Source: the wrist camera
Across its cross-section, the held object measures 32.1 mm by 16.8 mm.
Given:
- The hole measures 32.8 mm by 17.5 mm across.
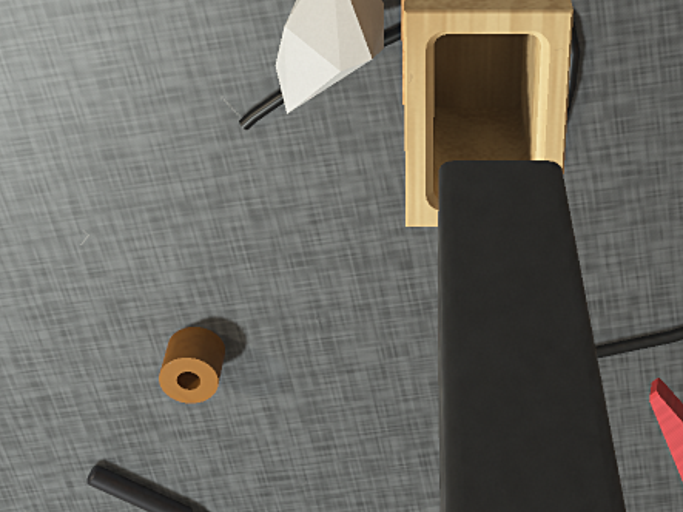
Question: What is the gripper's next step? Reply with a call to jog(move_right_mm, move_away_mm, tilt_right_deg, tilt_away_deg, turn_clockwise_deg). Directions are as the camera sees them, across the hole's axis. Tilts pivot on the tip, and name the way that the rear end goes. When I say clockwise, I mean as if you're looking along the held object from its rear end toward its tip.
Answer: jog(0.0, 0.0, 0, 0, 0)
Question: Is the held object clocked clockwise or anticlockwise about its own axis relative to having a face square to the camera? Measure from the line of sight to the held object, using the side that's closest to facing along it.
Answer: Clockwise
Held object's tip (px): (497, 256)
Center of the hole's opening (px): (485, 124)
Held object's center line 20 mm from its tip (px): (506, 358)
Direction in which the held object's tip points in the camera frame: [0.00, -0.41, 0.91]
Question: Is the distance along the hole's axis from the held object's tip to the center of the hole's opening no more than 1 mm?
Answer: No
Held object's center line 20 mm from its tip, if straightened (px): (506, 358)
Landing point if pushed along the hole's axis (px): (485, 124)
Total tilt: 0 degrees
